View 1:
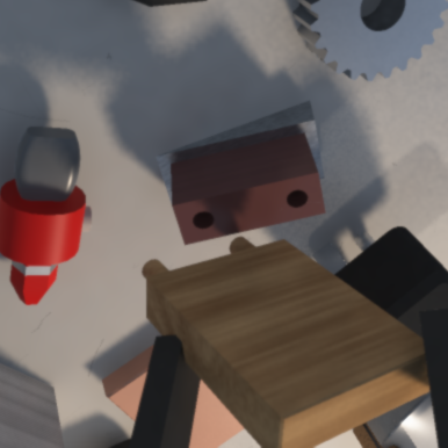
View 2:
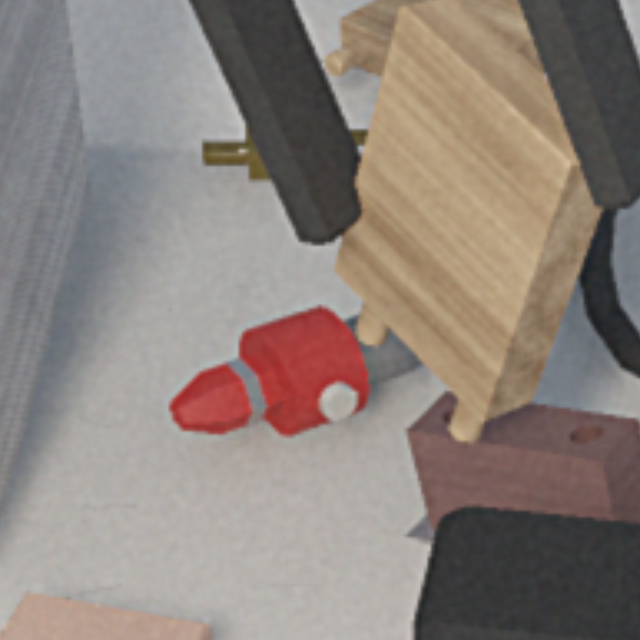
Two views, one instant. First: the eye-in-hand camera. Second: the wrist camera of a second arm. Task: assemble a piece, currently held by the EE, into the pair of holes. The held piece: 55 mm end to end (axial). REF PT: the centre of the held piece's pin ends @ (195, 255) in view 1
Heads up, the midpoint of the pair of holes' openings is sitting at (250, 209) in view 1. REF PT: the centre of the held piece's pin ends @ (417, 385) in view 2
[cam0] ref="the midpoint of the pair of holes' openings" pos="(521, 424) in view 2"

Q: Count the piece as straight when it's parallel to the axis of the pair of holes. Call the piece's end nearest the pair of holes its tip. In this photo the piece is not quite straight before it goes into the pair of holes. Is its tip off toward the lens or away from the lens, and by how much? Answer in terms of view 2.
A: Away from the lens, 17°

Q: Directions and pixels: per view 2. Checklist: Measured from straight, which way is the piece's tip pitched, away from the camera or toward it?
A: The tip is pitched 17° away from the camera.

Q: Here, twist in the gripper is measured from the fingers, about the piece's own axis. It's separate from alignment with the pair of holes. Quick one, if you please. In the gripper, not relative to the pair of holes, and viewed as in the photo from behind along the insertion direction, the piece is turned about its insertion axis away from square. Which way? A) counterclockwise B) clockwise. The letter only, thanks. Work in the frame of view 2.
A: B

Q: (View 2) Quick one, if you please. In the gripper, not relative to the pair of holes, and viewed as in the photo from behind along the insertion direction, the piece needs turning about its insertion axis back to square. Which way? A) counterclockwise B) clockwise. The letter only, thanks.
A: A

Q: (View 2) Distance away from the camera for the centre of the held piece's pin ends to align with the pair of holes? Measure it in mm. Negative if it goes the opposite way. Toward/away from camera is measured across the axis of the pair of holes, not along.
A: -6

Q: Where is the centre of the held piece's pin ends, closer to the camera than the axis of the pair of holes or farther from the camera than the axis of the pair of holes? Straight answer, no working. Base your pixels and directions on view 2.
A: farther

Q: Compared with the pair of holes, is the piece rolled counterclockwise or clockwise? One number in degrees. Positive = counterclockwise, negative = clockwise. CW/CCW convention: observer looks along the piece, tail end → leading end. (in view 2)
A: -18

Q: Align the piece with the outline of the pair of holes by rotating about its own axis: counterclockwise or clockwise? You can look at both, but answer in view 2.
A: counterclockwise

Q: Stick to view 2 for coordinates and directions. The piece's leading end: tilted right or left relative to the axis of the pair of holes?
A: left

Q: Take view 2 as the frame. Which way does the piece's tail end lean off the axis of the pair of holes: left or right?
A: right

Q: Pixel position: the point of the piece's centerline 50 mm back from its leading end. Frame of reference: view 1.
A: (342, 386)

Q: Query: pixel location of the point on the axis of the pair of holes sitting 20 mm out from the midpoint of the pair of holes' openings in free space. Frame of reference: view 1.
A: (261, 267)

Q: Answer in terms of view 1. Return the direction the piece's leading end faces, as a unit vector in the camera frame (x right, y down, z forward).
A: [-0.56, -0.35, 0.75]

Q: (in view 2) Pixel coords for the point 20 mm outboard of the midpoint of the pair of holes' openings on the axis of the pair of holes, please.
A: (495, 303)

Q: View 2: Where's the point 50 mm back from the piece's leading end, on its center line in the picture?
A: (501, 108)

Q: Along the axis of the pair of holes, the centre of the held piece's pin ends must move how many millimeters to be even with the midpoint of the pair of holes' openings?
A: 7 mm

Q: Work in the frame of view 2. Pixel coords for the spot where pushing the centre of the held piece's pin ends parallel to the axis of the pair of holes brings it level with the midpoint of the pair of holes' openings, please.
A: (427, 425)

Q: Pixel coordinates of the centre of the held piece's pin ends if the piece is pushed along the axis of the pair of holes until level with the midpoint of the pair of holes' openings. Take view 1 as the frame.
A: (193, 236)
